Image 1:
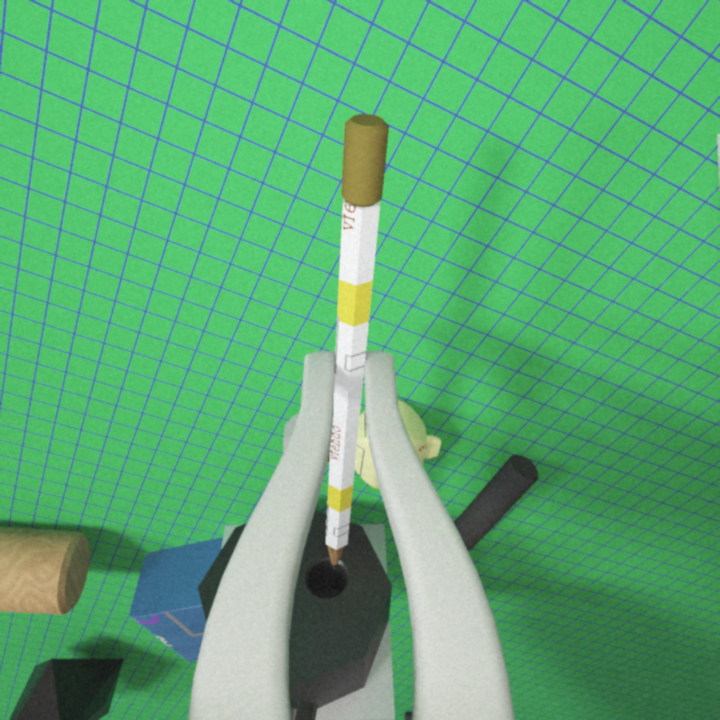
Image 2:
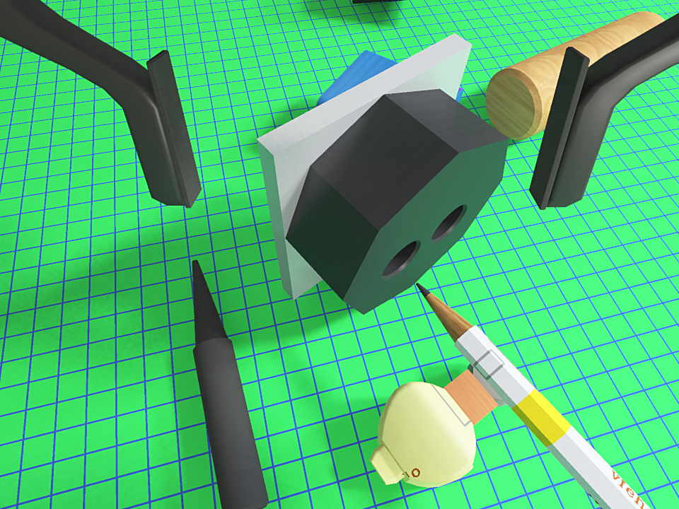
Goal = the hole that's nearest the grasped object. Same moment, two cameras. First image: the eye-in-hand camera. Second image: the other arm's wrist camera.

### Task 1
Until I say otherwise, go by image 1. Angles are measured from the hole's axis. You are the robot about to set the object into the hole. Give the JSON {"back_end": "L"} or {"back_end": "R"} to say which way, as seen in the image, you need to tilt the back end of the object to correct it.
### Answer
{"back_end": "L"}

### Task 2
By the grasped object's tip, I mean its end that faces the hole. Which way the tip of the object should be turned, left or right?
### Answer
It should be turned to the right.

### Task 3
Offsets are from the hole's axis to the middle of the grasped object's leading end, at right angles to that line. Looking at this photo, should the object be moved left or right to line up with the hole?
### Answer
It should be moved left.

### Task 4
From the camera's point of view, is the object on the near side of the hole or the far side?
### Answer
The near side.

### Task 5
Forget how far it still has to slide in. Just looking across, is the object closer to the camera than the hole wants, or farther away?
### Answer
closer

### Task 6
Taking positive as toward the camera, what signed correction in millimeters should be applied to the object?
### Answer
-2 mm
